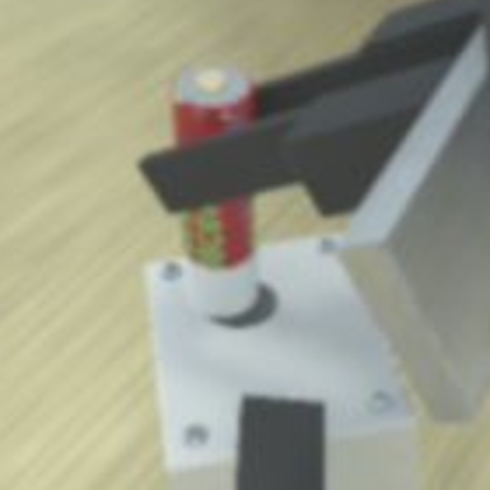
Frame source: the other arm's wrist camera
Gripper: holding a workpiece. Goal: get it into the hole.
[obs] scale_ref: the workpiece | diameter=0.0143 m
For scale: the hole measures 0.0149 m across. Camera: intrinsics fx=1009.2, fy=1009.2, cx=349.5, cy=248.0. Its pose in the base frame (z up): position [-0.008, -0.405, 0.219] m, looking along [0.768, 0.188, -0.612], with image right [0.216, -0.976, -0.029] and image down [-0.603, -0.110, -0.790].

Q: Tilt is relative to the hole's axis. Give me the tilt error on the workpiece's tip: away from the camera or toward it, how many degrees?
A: Away from the camera, 5°
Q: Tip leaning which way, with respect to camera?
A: Away from the camera.
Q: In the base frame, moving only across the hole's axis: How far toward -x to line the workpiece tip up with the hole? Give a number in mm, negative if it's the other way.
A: 1.5
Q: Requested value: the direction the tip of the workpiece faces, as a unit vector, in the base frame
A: [0.05, 0.09, -0.99]
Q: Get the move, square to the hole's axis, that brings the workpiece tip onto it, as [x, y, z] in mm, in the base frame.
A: [-1.5, -4.6, 0.0]
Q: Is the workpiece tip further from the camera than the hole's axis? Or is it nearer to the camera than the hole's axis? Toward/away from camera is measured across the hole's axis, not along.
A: Further
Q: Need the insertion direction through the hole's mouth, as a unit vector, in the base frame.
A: [0.00, 0.00, -1.00]
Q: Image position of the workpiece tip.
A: (222, 293)
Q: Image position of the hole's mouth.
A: (242, 303)
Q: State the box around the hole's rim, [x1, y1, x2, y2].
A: [205, 280, 278, 328]
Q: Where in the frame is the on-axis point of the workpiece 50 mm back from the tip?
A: (211, 84)
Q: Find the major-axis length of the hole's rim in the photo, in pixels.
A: 74 px
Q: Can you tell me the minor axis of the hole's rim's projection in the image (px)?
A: 47 px
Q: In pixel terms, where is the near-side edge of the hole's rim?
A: (245, 328)
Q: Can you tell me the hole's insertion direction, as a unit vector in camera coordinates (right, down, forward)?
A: [0.03, 0.79, 0.61]
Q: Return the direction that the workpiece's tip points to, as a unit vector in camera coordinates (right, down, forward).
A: [-0.05, 0.75, 0.66]
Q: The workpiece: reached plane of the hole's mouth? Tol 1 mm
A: Yes
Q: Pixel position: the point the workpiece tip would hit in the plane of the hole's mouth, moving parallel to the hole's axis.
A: (222, 296)
